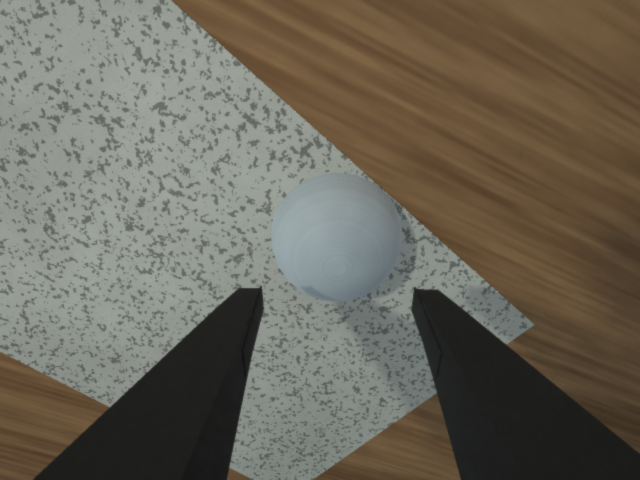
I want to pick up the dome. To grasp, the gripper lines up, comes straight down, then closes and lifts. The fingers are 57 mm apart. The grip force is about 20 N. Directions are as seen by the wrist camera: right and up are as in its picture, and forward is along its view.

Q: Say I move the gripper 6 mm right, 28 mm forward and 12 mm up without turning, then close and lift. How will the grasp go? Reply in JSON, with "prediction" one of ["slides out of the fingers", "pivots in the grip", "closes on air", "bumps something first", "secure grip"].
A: {"prediction": "bumps something first"}

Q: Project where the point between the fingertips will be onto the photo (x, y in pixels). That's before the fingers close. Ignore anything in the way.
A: [348, 262]

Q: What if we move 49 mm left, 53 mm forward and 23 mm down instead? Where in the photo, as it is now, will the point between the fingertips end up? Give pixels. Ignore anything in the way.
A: [239, 324]

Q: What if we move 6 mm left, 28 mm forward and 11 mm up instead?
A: [321, 264]
